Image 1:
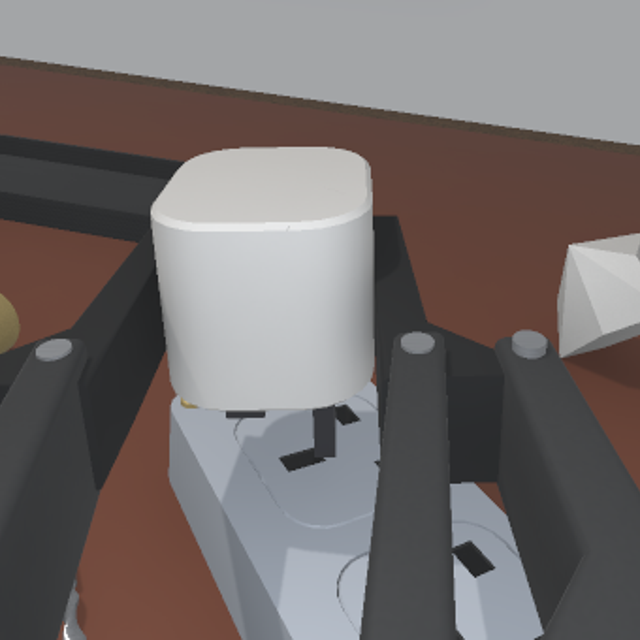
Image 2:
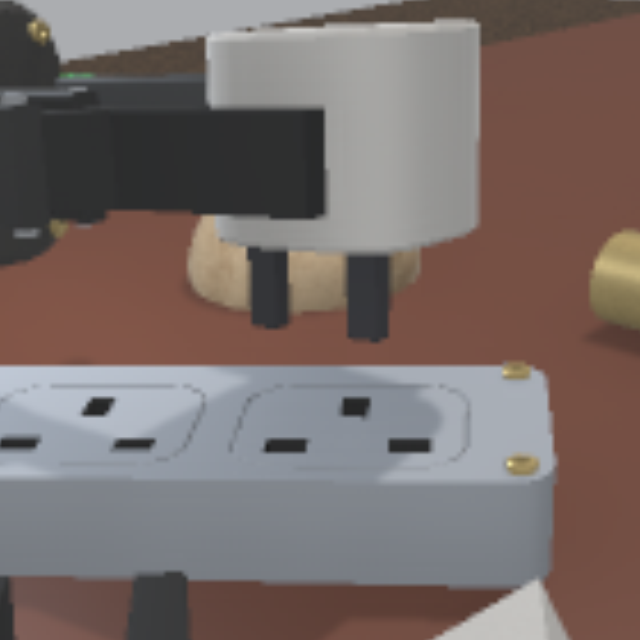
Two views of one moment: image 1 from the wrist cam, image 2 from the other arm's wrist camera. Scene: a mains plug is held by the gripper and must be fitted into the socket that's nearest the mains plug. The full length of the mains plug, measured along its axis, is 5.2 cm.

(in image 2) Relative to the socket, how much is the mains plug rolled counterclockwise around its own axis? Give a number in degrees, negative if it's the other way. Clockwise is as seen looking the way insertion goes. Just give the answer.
-30
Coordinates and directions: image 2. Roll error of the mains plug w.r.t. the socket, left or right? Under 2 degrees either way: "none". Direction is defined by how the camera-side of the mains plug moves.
left
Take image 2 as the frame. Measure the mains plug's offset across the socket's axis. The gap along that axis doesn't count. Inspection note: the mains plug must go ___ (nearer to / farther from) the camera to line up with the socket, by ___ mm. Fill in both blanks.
Nearer to, 14 mm
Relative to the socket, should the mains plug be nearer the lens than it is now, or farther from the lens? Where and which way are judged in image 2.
Nearer
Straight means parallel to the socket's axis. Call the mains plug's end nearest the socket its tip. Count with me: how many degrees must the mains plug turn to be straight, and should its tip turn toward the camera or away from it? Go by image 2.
7 degrees, away from the camera.
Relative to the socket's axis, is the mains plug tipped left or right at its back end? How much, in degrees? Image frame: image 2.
right, 1 degree
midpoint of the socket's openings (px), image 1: [331, 450]
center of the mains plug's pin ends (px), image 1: [282, 413]
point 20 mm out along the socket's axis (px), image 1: [339, 372]
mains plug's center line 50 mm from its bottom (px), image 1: [269, 190]
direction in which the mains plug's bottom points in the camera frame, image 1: [0.01, 0.94, 0.33]
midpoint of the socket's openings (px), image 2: [351, 423]
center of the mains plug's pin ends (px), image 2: [348, 322]
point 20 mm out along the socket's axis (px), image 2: [348, 320]
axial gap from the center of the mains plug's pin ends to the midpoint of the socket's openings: 14 mm
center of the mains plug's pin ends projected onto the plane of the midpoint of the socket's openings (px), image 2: [350, 393]
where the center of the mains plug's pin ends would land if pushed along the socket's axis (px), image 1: [278, 471]
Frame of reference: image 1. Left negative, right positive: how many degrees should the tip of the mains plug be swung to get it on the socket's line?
-6°
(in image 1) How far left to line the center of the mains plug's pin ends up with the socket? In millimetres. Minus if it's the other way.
-11
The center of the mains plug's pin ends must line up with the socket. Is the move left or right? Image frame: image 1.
right
